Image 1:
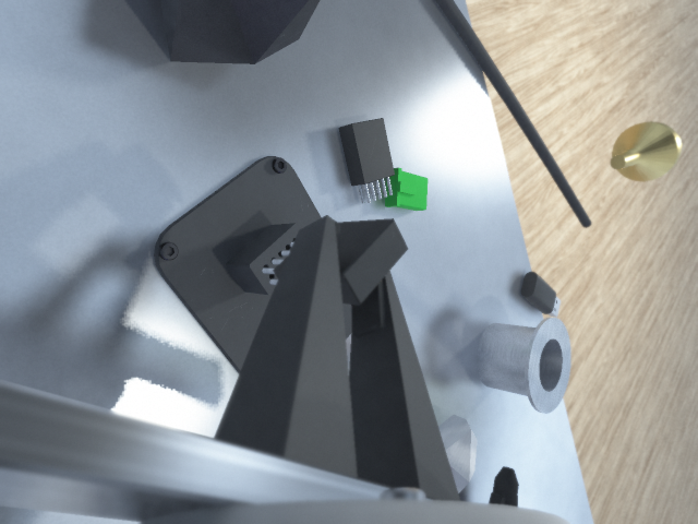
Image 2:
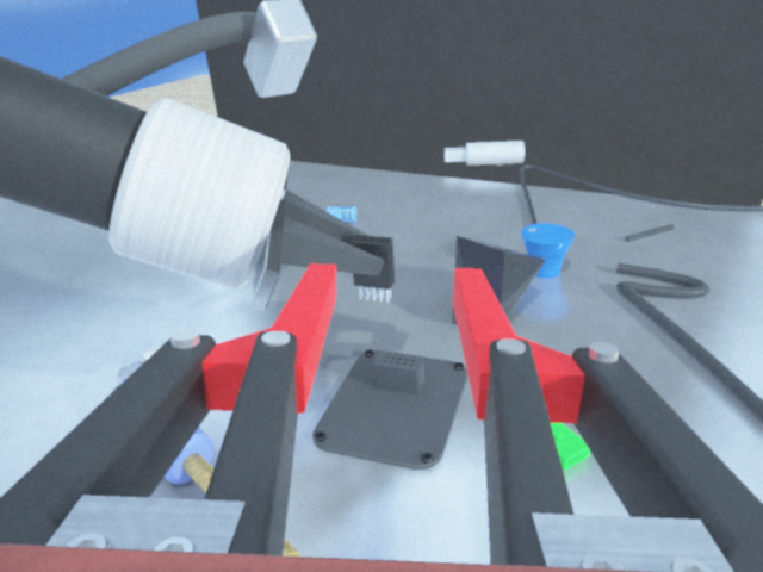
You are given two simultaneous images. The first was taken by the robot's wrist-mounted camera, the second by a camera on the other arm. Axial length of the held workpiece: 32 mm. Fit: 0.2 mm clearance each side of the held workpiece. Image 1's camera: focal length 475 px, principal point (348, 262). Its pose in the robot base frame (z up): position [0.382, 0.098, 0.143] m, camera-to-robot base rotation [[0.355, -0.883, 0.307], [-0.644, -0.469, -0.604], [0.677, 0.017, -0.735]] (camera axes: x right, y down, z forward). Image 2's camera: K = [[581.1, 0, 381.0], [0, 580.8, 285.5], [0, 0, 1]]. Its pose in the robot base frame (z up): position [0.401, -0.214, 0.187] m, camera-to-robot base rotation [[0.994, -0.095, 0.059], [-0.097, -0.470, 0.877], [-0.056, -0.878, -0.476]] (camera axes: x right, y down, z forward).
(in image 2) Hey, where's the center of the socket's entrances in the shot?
(398, 360)
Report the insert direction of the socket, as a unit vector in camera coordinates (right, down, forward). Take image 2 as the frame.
[0.06, 0.88, 0.48]
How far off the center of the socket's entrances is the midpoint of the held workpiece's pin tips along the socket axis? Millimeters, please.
27.3 mm
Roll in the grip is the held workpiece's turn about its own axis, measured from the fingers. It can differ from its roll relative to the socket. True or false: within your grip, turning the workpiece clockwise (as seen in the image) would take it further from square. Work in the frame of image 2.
True
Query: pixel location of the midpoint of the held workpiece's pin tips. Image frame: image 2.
(375, 298)
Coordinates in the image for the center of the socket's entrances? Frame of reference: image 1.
(283, 258)
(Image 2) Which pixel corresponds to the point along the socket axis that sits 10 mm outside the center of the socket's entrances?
(397, 343)
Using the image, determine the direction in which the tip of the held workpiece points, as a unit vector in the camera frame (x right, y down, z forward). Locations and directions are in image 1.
[-0.68, -0.02, 0.74]
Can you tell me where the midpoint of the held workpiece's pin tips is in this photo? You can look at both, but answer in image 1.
(287, 258)
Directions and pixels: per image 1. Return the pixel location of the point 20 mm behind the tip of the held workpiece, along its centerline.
(339, 259)
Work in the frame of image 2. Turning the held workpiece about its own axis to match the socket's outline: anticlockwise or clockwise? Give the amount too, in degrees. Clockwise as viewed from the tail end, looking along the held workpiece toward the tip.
0°
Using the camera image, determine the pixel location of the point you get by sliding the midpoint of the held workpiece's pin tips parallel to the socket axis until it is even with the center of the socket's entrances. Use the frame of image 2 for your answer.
(378, 344)
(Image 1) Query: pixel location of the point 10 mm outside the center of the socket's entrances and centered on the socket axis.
(302, 258)
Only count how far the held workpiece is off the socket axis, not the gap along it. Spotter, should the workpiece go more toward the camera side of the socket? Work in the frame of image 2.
Yes
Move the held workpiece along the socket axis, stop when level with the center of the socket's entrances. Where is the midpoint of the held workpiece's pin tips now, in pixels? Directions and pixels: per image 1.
(233, 257)
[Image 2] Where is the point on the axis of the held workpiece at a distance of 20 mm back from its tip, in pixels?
(372, 262)
